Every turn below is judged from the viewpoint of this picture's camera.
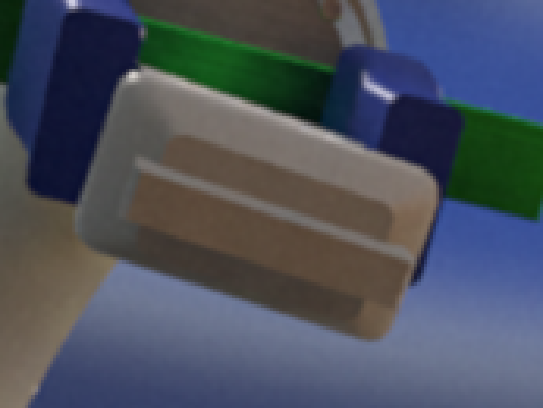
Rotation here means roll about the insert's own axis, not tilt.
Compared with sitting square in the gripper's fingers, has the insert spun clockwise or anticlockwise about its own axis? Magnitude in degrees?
Clockwise, 5 degrees
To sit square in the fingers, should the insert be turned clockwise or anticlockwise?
Anticlockwise
